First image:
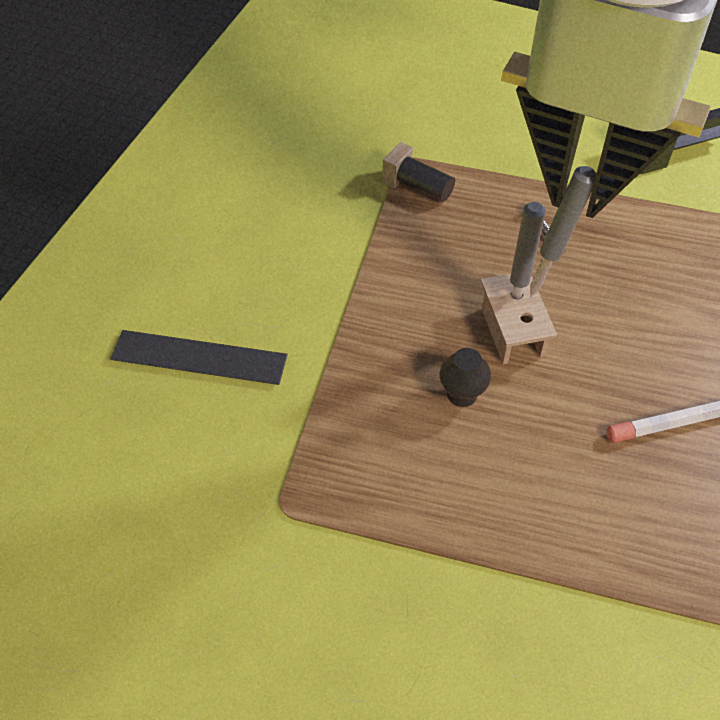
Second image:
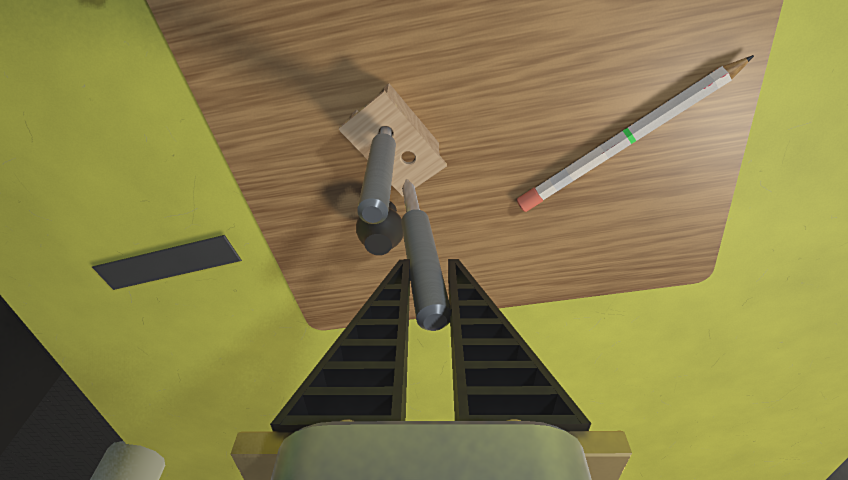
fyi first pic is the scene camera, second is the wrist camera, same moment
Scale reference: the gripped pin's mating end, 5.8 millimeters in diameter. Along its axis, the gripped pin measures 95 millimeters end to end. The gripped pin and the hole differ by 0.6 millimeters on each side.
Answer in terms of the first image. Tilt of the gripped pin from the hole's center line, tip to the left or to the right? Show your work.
Tip at (530, 296)
50 mm back along its center line: (558, 235)
If it were straight, that would be at (545, 233)
The difference has a component of 13.3 px to the right
At about 2.01 px/mm, that's 13.3 / 2.01 = 6.6 mm
Its tail end leans asin(6.6 / 50) = 8° that way, so its tip points to the left
Answer: left

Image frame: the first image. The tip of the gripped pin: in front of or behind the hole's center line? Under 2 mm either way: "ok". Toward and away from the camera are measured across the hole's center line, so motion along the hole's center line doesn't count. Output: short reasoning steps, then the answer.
The first image: tip at (530, 296), hole at (526, 317)
The second image: tip at (406, 179), hole at (408, 158)
Let g be the gap along the axis, d the offset away from the first image's camera, and s the offset to the right in the first image
s ≈ -0.2 mm
In the first image it looks 11.4 mm out along the axis: 0.64 g + 0.77 d = 11.4
In the second image it looks 9.9 mm out along the axis: 0.46 g - 0.86 d - 0.22 s = 9.9
Solving: g = 19.2 mm, d = -1.2 mm
Answer: ok

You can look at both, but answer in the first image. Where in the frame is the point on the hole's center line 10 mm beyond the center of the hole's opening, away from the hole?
(529, 306)

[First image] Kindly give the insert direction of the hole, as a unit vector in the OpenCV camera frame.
[0.00, 0.59, 0.81]

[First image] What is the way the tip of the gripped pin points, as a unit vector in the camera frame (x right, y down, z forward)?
[-0.13, 0.56, 0.81]

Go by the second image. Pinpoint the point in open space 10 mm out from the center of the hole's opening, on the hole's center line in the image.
(407, 167)

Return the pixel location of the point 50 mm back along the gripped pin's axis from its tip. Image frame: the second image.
(418, 239)

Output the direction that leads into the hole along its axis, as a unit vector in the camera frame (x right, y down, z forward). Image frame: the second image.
[0.00, -0.61, 0.79]

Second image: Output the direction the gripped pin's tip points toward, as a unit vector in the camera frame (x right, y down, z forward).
[-0.12, -0.57, 0.81]

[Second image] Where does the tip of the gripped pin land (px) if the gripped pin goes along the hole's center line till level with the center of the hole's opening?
(408, 160)

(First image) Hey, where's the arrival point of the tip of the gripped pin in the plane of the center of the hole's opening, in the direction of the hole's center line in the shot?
(525, 318)

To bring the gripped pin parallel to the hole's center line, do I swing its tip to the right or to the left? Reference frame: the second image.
right
